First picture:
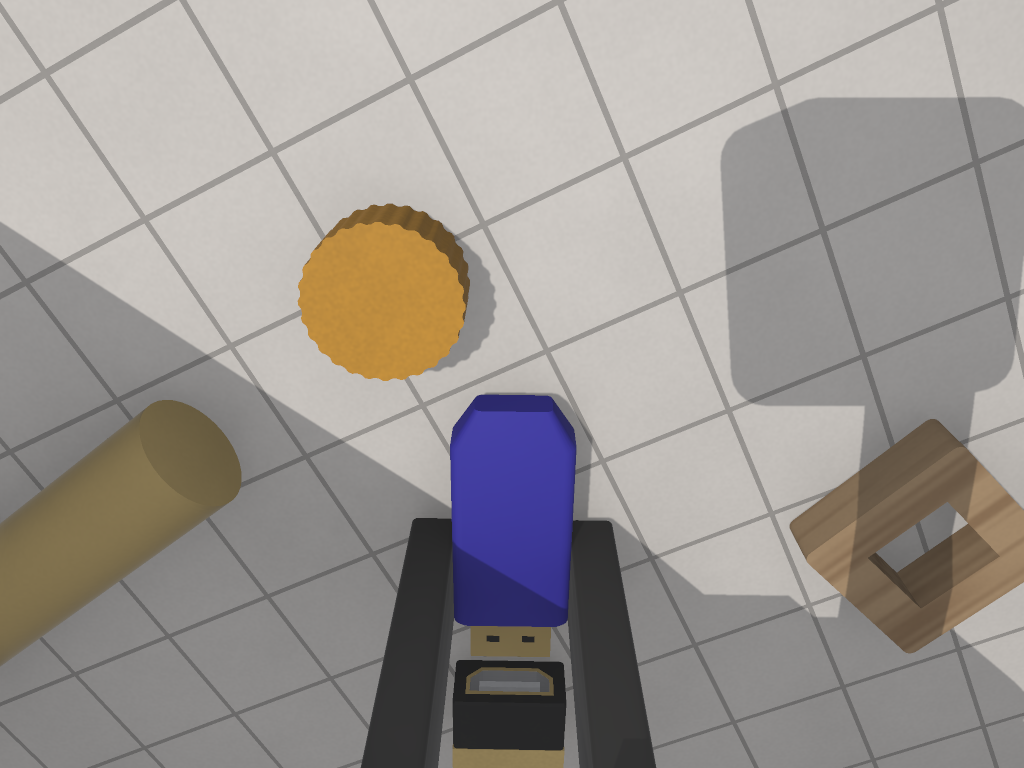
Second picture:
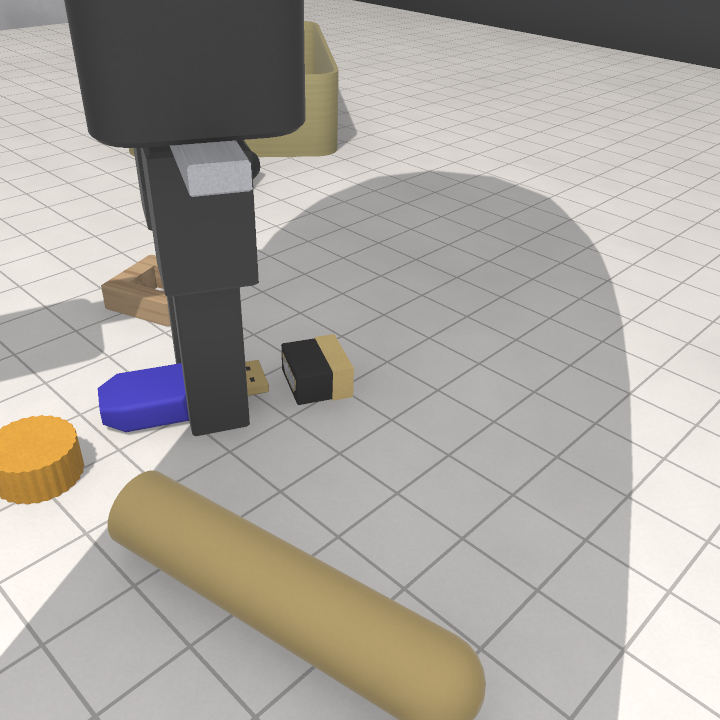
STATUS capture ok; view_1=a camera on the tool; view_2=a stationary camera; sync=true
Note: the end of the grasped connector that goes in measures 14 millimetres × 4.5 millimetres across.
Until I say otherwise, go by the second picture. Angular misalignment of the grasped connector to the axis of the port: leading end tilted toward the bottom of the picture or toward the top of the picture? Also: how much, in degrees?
0°

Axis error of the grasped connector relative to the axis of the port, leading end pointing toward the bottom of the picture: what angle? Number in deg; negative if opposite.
0

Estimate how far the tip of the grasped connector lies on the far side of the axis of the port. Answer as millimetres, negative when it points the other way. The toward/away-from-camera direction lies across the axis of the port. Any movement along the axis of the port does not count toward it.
-0.1
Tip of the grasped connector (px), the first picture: [510, 648]
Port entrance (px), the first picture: [509, 681]
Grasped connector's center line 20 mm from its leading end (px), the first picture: [511, 557]
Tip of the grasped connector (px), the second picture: [264, 377]
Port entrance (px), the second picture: [289, 373]
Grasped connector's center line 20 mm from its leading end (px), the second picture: [199, 388]
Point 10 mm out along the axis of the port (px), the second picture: [257, 379]
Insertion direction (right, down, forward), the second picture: [0.95, -0.16, 0.28]
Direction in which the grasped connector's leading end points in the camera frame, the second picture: [0.94, -0.16, 0.29]
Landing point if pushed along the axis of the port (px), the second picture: [289, 373]
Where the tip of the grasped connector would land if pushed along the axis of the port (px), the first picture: [509, 681]

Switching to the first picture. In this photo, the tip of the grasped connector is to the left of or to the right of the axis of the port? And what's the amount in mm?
0.0 mm

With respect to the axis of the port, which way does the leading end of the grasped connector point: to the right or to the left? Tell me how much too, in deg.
0°
